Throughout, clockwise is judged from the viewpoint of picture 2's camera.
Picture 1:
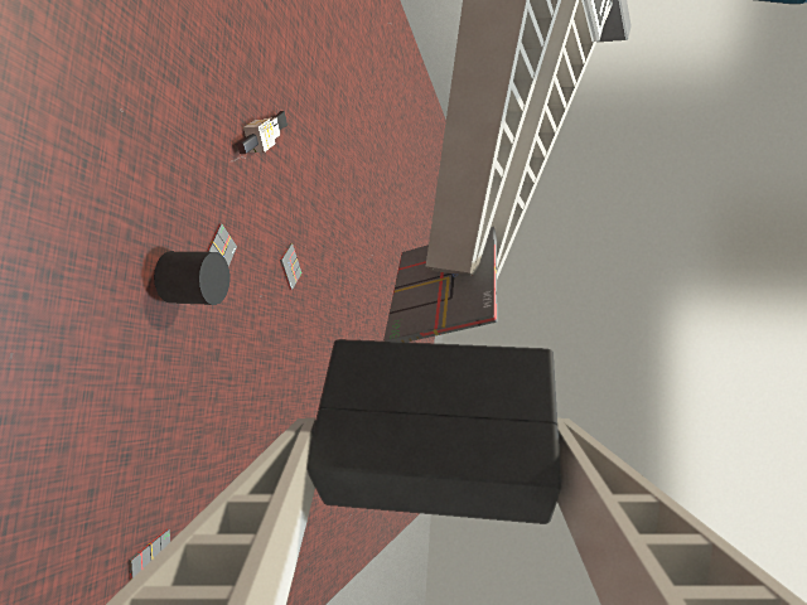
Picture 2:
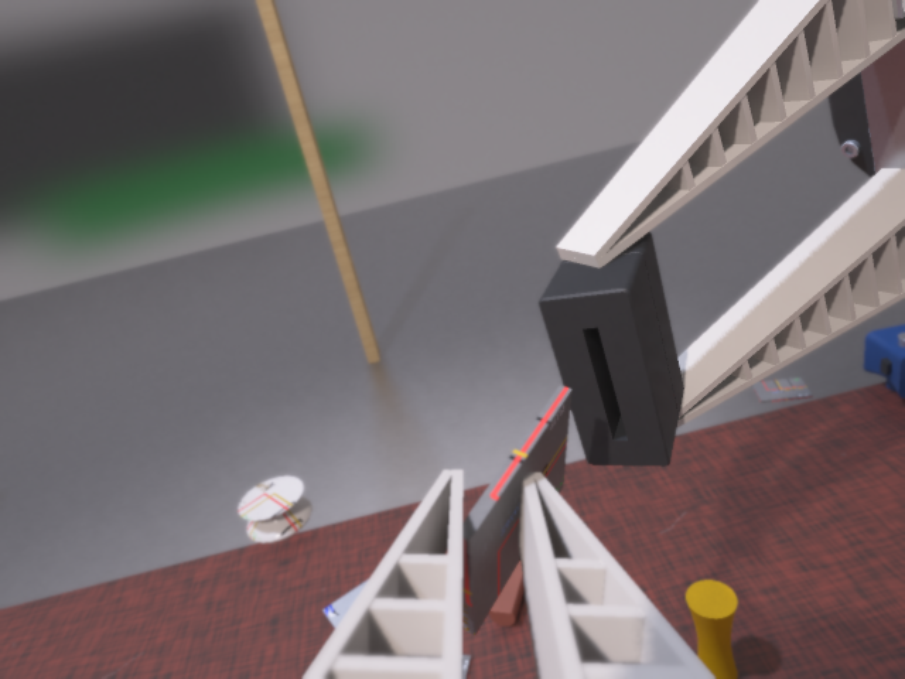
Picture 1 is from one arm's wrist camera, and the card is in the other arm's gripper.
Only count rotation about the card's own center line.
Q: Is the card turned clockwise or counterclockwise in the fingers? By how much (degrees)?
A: 4 degrees counterclockwise
